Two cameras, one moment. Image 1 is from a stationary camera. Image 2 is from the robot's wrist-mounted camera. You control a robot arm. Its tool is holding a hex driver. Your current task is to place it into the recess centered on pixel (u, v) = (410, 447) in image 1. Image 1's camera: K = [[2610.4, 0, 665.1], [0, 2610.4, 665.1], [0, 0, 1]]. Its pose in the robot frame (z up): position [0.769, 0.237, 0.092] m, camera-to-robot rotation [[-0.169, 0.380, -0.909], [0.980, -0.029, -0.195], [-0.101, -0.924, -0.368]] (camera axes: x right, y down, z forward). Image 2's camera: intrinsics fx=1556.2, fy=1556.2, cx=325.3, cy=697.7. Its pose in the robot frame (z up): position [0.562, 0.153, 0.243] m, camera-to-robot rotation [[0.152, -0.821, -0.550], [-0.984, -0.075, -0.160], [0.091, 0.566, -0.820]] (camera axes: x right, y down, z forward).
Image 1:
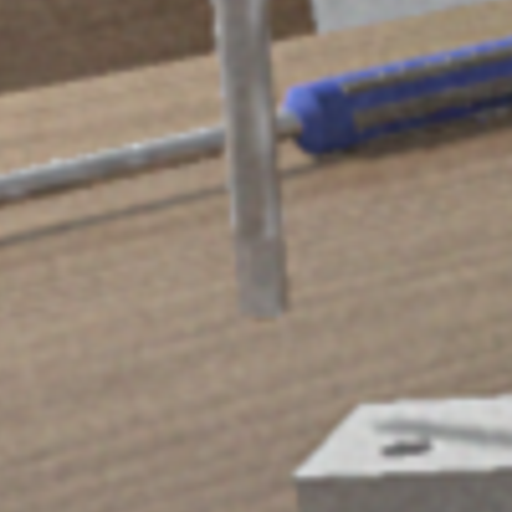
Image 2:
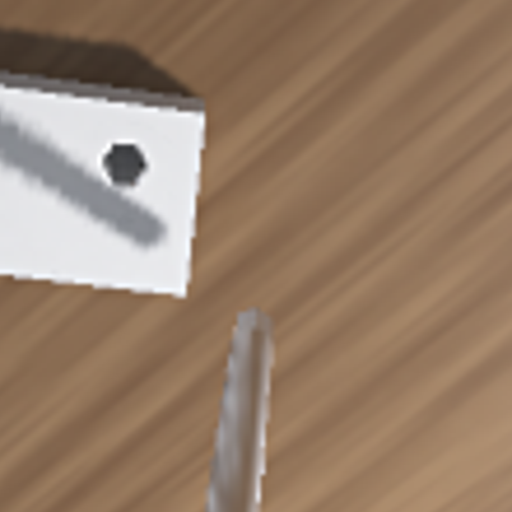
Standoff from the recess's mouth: 1.2 cm
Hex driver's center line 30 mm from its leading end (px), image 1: [245, 61]
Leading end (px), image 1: [265, 314]
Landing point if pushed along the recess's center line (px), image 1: [280, 411]
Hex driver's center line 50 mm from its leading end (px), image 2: [238, 459]
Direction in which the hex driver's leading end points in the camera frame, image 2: [0.00, -0.53, 0.85]
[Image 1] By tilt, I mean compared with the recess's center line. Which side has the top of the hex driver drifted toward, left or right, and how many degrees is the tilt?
Right, 4.6°
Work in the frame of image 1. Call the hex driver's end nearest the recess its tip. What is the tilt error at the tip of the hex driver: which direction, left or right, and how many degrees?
Left, 4.6°
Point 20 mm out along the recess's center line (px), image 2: [120, 206]
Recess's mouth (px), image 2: [123, 164]
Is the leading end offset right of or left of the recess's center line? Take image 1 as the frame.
Left
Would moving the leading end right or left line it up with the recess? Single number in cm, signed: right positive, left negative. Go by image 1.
+1.4
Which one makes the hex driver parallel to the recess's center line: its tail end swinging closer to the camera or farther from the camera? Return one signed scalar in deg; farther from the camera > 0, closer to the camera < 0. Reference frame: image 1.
+3.6
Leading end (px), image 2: [254, 326]
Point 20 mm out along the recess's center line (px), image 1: [385, 274]
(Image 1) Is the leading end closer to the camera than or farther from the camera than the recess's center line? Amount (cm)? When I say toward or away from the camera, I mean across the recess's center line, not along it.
Farther, 2.4 cm
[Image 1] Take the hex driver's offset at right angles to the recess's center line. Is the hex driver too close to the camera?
No.
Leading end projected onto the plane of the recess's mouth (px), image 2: [249, 297]
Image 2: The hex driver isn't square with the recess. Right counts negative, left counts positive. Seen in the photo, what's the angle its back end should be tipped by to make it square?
-5.2°
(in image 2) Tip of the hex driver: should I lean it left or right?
Left.
